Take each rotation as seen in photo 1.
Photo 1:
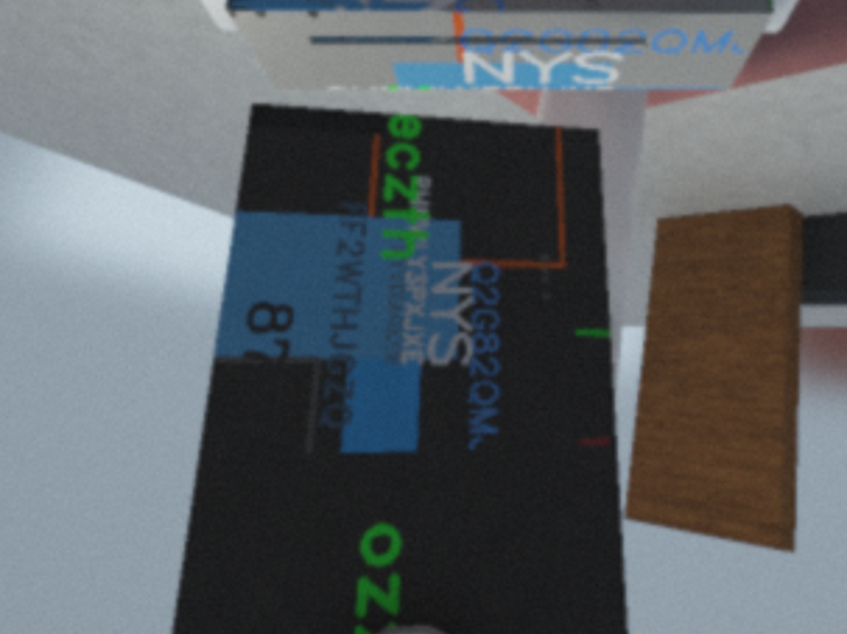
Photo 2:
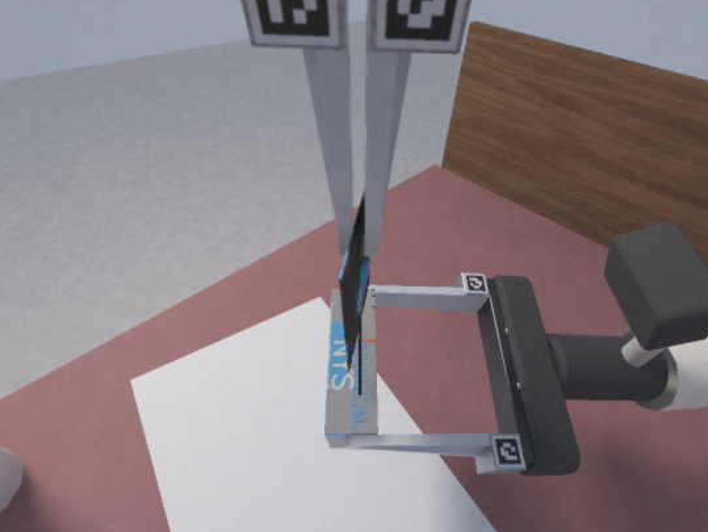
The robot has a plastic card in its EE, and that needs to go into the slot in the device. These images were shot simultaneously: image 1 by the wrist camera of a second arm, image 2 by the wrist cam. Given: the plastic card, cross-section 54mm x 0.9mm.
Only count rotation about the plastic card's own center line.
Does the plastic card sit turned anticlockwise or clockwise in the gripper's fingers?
clockwise
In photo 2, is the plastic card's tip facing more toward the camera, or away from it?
away
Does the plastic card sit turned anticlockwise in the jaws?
no
